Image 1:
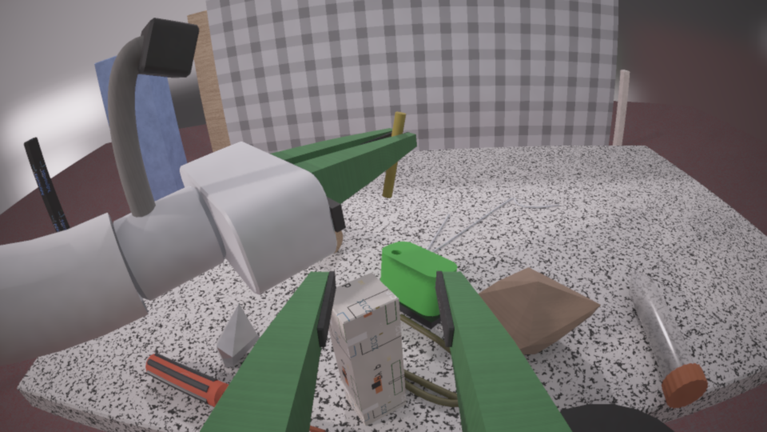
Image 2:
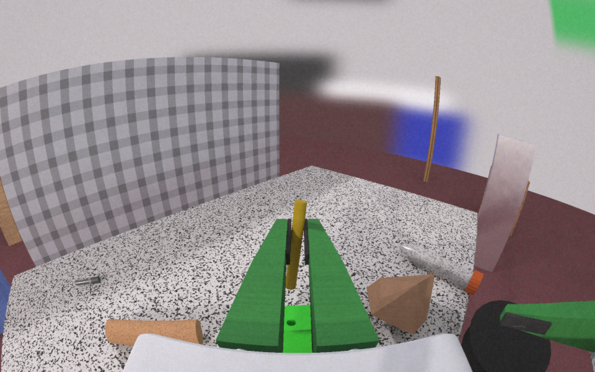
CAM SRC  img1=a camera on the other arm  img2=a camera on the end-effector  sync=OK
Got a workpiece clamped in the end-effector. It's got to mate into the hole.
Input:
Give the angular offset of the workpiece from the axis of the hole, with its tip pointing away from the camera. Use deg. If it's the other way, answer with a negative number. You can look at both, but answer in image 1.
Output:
+3.6
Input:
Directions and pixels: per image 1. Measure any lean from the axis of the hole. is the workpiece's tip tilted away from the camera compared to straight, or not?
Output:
yes
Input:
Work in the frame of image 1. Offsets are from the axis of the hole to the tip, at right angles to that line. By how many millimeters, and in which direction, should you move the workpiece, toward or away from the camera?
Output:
9 mm away from the camera
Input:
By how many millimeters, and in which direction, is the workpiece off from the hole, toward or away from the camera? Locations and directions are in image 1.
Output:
9 mm toward the camera
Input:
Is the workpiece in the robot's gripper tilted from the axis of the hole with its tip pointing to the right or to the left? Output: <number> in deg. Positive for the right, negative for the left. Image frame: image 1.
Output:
-5.8
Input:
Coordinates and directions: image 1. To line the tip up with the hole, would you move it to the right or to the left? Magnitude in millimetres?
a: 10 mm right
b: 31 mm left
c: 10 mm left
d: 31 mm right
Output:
a
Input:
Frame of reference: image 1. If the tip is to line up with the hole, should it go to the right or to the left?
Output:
right
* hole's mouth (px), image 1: (396, 252)
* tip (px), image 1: (387, 196)
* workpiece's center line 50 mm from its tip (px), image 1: (397, 130)
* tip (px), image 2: (290, 286)
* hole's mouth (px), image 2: (291, 322)
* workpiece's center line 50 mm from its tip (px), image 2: (298, 220)
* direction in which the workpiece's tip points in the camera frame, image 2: [-0.11, 0.98, 0.17]
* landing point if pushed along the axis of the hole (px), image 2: (291, 333)
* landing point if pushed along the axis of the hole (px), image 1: (383, 256)
